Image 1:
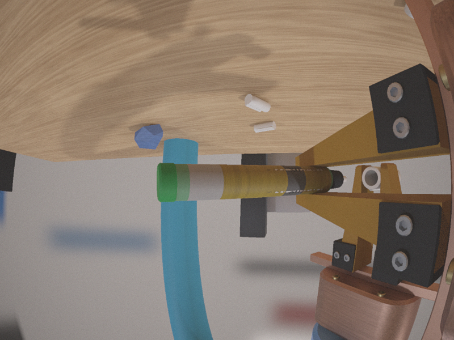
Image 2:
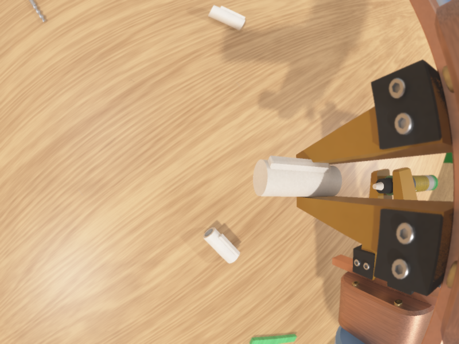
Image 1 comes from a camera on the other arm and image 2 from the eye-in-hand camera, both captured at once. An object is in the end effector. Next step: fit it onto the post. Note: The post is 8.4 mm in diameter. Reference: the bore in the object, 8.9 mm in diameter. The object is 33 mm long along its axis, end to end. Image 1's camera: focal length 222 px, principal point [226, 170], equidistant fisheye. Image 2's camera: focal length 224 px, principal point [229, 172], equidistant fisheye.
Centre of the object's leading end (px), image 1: [371, 177]
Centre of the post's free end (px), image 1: [344, 178]
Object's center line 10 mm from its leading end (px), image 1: [378, 177]
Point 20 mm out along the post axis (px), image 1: [367, 178]
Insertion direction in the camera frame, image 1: [-0.93, -0.01, -0.38]
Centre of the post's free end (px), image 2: [374, 186]
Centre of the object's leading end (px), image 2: [332, 181]
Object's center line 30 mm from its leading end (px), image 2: [267, 178]
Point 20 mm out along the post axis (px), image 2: [347, 188]
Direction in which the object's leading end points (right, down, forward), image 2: [0.96, 0.05, 0.26]
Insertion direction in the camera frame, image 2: [0.96, 0.01, 0.27]
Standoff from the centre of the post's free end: 29.6 mm
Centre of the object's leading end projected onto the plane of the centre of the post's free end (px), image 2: [374, 180]
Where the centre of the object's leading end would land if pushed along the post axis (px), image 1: [339, 179]

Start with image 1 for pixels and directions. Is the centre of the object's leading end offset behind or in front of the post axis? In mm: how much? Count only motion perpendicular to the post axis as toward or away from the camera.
Behind, 3.1 mm

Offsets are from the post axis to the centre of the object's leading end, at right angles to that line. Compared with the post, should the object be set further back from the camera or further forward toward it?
Further forward

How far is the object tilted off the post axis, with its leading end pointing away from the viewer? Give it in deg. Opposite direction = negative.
-2.8
